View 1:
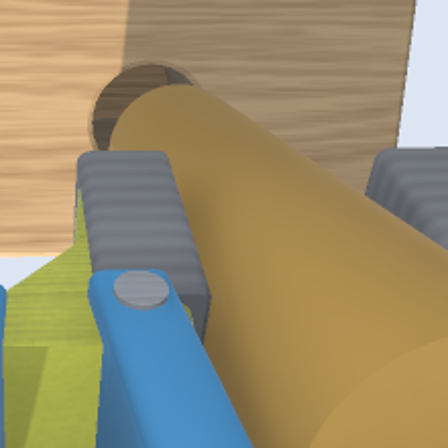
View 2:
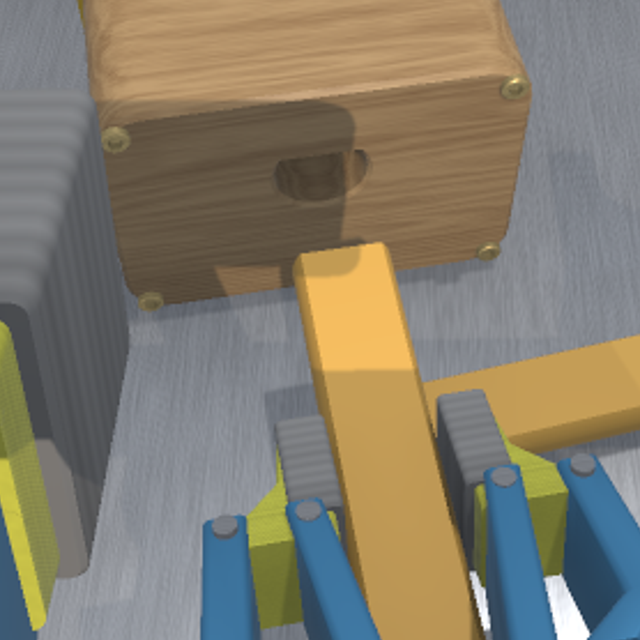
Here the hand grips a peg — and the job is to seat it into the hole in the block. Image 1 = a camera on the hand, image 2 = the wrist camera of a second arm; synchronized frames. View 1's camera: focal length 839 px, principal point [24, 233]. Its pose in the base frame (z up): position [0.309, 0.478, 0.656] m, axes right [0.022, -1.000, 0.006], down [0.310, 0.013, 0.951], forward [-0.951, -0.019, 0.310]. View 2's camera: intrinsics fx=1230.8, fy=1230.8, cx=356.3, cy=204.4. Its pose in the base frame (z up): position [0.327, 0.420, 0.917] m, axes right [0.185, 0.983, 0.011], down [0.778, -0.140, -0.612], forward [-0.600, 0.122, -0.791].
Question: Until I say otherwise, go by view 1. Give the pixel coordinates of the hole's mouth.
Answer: [149, 122]
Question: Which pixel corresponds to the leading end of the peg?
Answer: [174, 150]
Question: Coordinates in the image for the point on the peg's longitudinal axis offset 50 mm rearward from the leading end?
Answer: [259, 247]
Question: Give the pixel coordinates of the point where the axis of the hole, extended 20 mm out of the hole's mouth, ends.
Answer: [167, 143]
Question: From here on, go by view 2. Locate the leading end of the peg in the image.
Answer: [341, 264]
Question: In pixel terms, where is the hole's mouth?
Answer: [321, 175]
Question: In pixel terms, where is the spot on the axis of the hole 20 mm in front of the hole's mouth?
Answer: [336, 241]
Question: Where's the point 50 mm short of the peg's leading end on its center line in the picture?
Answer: [384, 462]
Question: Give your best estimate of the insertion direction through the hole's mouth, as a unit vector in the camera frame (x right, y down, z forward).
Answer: [-0.19, -0.78, 0.60]
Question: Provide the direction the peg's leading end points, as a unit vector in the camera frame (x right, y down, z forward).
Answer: [-0.18, -0.77, 0.61]
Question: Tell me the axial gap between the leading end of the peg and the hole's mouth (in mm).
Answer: 26.7 mm
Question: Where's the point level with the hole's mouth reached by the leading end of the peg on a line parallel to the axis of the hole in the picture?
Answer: [321, 175]
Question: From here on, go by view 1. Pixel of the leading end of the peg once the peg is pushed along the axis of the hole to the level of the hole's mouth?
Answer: [149, 122]
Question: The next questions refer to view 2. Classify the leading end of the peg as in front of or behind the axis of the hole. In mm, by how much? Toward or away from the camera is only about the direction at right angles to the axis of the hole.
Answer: behind, 0.1 mm
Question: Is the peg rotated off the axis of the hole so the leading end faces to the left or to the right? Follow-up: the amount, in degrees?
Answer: 0 deg
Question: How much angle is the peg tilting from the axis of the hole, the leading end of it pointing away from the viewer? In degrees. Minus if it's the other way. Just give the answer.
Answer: 0
